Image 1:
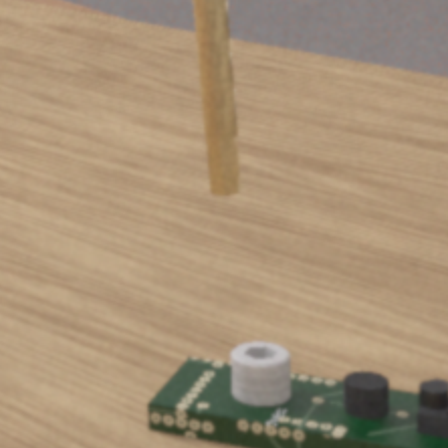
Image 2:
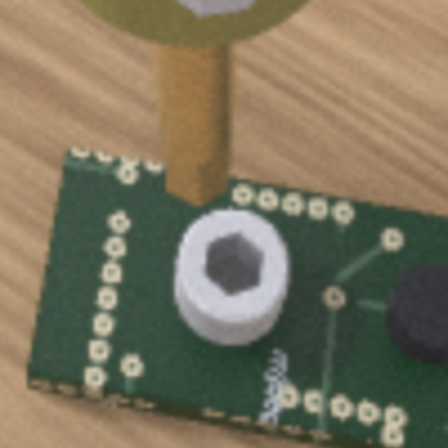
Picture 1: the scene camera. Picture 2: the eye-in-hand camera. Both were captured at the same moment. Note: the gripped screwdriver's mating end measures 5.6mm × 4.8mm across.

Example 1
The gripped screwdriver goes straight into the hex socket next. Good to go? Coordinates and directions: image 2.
No. Swing the gripped screwdriver's back end 3° to the right, pivoting on its tip. Roll it 11° clockwise, as seen from its back end. Shift the gripped screwdriver 4.3 mm to the right and 3.1 mm away from the viewer. Then slide it straight in.
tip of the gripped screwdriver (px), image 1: [226, 191]
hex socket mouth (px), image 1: [260, 352]
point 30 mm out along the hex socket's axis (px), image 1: [256, 189]
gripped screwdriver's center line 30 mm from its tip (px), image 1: [211, 21]
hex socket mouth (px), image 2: [234, 263]
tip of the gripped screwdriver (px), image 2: [196, 173]
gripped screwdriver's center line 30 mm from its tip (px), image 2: [193, 16]
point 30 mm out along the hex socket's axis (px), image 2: [258, 147]
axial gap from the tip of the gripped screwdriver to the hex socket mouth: 30.1 mm
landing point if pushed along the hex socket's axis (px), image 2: [180, 287]
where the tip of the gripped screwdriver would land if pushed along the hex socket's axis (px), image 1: [230, 355]
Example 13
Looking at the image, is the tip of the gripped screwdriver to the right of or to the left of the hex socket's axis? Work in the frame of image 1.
left
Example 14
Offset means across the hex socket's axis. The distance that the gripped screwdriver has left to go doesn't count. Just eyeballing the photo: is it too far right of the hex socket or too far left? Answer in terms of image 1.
It's too far left.
